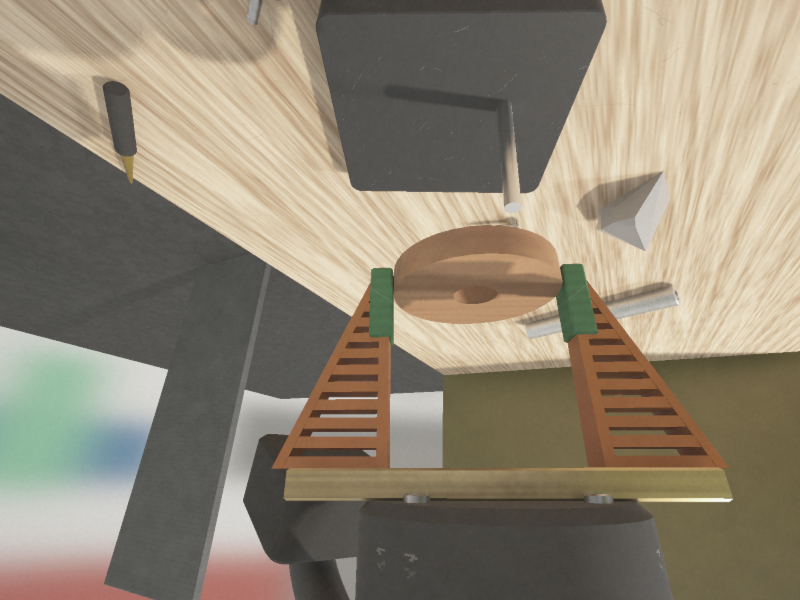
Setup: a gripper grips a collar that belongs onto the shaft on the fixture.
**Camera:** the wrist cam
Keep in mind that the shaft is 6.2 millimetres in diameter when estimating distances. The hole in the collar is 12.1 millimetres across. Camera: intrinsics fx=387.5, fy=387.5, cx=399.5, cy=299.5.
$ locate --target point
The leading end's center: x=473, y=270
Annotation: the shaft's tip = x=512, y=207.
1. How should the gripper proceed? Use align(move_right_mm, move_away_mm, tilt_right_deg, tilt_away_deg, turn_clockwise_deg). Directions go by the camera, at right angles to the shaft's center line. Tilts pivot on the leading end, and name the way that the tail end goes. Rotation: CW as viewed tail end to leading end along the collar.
align(13.5, 22.3, -3, -1, 0)

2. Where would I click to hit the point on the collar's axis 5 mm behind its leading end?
x=474, y=286

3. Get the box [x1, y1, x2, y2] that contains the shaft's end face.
[504, 202, 521, 213]

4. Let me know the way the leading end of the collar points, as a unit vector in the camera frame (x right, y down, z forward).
[0.00, -0.91, 0.41]

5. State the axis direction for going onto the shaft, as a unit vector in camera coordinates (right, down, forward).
[0.05, -0.91, 0.41]

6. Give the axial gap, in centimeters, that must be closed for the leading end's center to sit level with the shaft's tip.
3.7 cm

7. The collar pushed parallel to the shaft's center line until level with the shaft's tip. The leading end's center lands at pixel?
x=469, y=170

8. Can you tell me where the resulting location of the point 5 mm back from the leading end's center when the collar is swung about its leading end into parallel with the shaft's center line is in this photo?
x=473, y=286
